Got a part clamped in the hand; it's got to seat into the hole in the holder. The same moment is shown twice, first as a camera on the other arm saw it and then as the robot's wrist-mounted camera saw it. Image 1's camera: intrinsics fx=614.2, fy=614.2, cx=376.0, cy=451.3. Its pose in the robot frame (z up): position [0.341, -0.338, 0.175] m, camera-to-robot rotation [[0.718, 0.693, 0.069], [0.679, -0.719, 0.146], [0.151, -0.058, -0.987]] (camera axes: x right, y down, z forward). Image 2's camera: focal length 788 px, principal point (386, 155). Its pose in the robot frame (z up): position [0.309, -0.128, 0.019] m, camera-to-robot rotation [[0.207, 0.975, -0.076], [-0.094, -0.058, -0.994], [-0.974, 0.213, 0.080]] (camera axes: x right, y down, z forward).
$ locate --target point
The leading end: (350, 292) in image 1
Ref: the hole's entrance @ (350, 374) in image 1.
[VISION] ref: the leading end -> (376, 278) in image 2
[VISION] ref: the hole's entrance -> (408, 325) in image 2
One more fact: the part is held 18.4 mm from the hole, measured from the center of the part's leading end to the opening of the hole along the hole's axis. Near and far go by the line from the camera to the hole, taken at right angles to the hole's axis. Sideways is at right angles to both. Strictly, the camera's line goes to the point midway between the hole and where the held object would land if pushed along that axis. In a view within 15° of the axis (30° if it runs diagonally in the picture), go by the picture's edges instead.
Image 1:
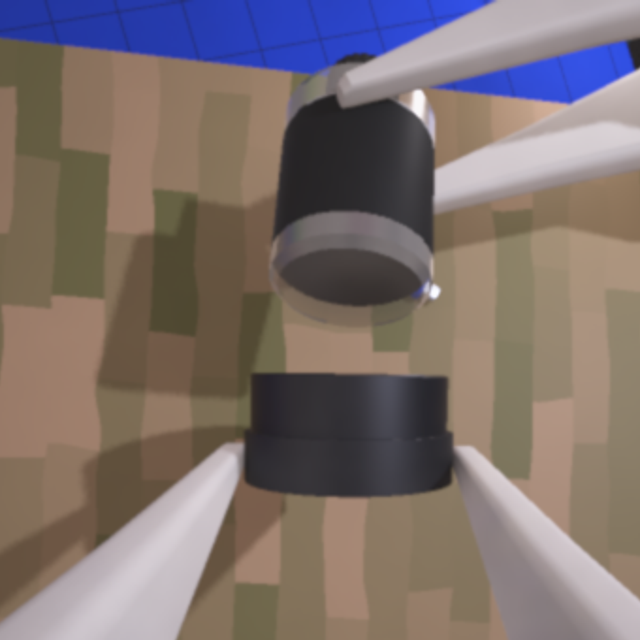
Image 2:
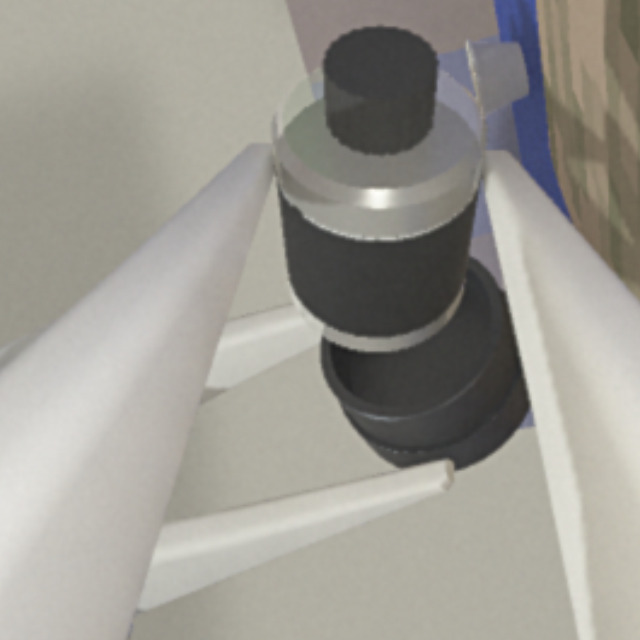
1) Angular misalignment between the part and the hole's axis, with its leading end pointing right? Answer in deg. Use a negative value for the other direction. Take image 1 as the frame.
-2.5
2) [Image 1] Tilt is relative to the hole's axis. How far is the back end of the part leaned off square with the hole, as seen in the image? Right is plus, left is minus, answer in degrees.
2.5°
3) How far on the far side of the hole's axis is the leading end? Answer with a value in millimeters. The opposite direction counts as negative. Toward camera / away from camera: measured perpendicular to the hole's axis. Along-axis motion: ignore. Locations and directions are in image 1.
0
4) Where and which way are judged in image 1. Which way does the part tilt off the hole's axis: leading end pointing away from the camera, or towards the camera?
towards
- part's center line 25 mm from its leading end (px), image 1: (356, 199)
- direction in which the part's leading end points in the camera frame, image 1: [-0.04, 0.96, -0.29]
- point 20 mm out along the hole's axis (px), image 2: (374, 274)
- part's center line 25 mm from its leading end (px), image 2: (378, 202)
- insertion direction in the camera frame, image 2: [0.37, 0.67, 0.64]
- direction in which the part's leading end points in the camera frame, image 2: [-0.02, 0.69, 0.72]
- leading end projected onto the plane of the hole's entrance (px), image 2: (407, 325)
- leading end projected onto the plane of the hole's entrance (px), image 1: (349, 374)
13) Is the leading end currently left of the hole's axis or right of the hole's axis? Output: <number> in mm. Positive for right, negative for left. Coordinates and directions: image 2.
0
